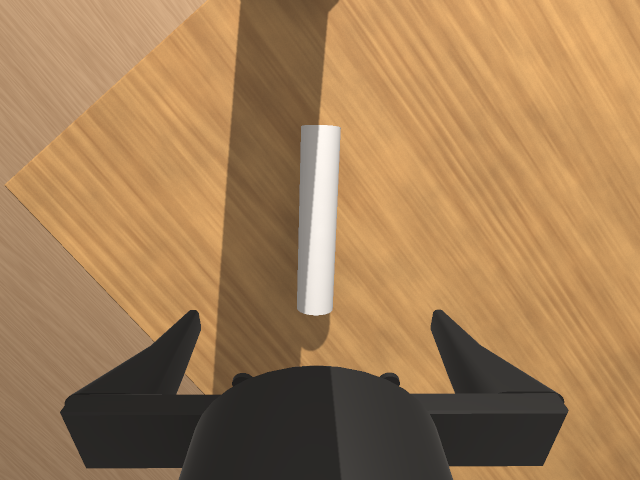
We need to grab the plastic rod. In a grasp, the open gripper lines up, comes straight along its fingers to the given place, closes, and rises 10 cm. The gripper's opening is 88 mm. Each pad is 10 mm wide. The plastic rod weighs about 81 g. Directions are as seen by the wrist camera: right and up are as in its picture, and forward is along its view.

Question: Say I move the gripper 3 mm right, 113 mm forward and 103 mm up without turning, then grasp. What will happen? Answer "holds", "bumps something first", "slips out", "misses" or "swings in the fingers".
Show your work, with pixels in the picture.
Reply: Open fingertips: (259, 135) and (385, 135)
Their height above the table: 26 mm
Way in: clear.
The fingers overlap it by 4 mm from their tips.
They meet a corner or a slope.
That's too steep for friction to hold.
Answer: slips out
